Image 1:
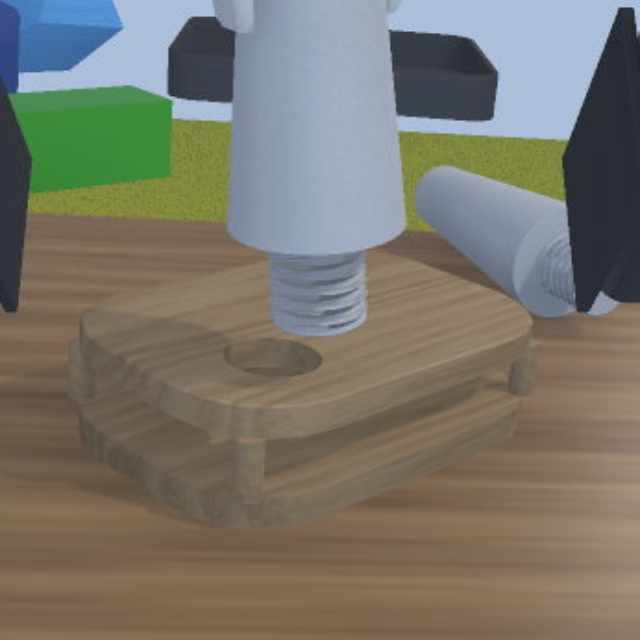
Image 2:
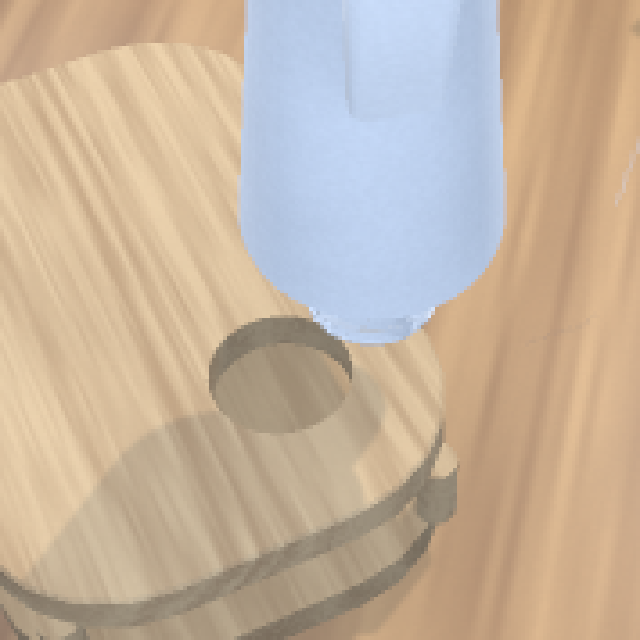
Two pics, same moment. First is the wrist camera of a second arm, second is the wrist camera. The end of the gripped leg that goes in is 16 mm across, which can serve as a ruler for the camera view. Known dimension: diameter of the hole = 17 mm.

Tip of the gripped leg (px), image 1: (318, 318)
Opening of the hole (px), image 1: (272, 356)
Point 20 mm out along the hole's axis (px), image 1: (280, 244)
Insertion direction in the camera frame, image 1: [-0.07, 0.93, 0.35]
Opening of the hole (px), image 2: (280, 373)
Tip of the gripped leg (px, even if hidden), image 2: (372, 288)
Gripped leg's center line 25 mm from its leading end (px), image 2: (372, 156)
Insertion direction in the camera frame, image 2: [0.02, 0.61, 0.79]
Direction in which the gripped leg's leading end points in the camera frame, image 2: [0.00, 0.52, 0.85]
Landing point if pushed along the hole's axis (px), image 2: (374, 346)
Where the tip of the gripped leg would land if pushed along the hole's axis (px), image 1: (313, 381)
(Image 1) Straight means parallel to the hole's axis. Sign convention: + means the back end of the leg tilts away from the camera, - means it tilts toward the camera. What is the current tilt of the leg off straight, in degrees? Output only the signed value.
-3
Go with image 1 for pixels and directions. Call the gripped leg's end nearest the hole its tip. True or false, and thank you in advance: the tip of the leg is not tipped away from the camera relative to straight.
False
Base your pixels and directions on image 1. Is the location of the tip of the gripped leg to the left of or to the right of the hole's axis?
Right
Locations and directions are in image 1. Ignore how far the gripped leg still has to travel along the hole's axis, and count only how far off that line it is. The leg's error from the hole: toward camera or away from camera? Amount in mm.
Toward camera, 9.2 mm.
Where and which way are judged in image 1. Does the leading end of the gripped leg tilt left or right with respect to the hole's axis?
Right
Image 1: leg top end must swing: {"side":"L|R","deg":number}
{"side":"R","deg":6}
